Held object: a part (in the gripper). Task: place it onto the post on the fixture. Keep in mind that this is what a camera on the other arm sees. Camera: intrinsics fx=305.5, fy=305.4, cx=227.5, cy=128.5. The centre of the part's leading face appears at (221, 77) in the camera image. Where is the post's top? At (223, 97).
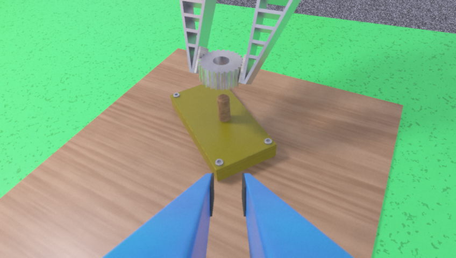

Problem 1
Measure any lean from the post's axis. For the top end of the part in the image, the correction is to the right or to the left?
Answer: left
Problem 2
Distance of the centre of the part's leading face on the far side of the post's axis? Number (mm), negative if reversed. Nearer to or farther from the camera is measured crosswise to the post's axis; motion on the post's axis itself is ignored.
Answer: -0.3
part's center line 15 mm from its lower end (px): (221, 61)
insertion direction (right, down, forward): [0.05, 0.70, 0.71]
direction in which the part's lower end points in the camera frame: [0.00, 0.74, 0.68]
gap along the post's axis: 21.6 mm
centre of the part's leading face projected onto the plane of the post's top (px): (223, 97)
